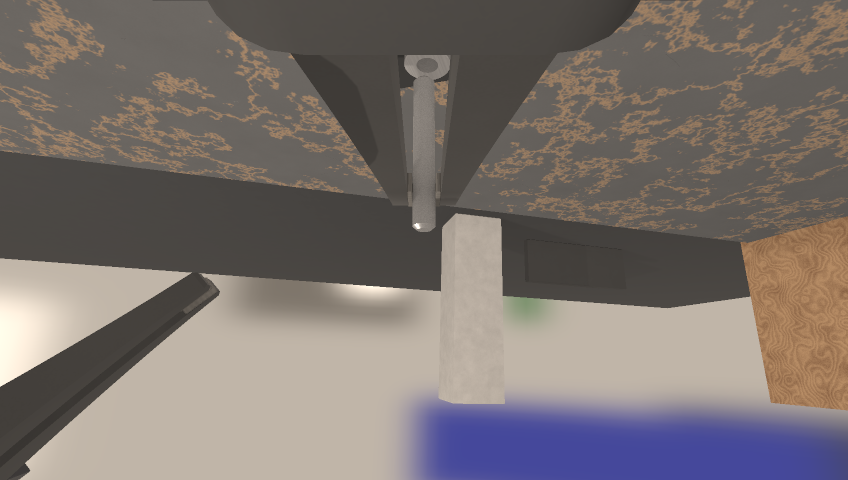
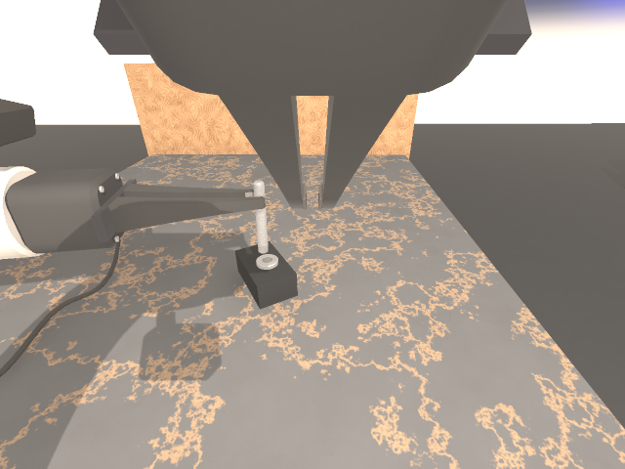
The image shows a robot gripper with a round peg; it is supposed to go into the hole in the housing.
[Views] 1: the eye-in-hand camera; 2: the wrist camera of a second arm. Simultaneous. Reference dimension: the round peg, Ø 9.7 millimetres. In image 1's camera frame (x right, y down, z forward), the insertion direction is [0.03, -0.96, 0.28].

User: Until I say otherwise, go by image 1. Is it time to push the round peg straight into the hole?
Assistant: No. Shift the round peg 1.3 mm to the right and 2.9 mm further from the camera. Then slide it straight in.
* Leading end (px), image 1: (423, 79)
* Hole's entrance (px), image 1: (427, 65)
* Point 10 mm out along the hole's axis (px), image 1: (426, 83)
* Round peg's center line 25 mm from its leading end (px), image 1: (423, 128)
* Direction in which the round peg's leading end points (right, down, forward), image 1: [0.00, -0.97, 0.25]
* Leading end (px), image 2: (263, 252)
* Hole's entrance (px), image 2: (267, 259)
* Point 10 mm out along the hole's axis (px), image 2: (266, 251)
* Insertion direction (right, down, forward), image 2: [0.01, 0.87, 0.49]
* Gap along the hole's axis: 10.4 mm
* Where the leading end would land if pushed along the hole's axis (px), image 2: (264, 260)
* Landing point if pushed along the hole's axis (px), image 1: (424, 61)
